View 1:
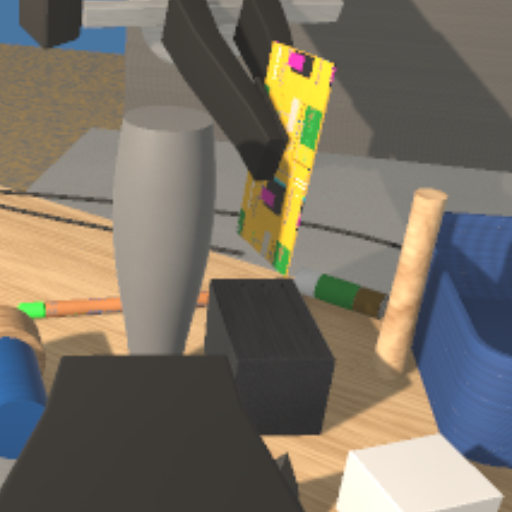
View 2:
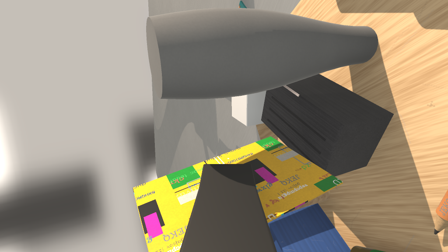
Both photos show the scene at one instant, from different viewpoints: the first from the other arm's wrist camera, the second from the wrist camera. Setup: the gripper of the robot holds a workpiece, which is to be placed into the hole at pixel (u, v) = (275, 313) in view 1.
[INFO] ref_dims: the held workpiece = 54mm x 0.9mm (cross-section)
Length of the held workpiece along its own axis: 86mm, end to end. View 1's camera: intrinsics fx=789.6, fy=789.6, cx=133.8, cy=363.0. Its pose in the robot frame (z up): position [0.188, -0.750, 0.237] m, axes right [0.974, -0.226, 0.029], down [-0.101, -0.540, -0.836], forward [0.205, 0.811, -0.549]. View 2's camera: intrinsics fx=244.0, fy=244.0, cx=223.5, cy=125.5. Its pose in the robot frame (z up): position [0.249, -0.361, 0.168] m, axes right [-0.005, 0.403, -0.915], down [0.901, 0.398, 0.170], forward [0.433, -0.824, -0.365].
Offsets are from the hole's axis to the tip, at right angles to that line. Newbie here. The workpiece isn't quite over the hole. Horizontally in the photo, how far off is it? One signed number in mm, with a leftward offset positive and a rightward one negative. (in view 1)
+10.3 mm
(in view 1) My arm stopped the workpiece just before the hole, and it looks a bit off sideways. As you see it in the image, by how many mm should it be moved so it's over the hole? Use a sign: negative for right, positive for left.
-10.3 mm
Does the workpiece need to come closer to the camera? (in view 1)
Yes.
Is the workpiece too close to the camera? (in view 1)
No.
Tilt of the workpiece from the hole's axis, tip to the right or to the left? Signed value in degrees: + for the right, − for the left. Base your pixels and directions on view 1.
-4
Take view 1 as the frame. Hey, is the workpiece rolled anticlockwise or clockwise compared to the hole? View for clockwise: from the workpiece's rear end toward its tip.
Anticlockwise
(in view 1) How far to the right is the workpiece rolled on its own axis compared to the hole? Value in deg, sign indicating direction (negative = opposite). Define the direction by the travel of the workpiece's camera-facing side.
11
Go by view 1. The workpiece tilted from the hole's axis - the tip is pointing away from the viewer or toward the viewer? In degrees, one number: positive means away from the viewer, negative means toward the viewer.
-6
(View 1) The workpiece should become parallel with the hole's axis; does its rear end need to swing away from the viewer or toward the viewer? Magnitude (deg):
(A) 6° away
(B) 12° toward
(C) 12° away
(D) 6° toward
D
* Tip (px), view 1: [259, 253]
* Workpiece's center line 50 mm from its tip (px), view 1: [283, 142]
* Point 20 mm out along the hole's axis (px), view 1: [281, 271]
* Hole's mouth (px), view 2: [291, 128]
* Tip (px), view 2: [301, 155]
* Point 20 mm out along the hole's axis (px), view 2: [265, 133]
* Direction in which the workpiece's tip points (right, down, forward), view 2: [0.89, -0.29, 0.36]
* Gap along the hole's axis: 15.1 mm
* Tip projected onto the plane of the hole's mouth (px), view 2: [322, 150]
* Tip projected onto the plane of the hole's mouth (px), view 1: [256, 283]
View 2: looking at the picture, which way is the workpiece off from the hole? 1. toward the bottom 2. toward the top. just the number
1
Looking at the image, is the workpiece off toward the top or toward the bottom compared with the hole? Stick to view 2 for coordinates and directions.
It's off toward the bottom of the image.
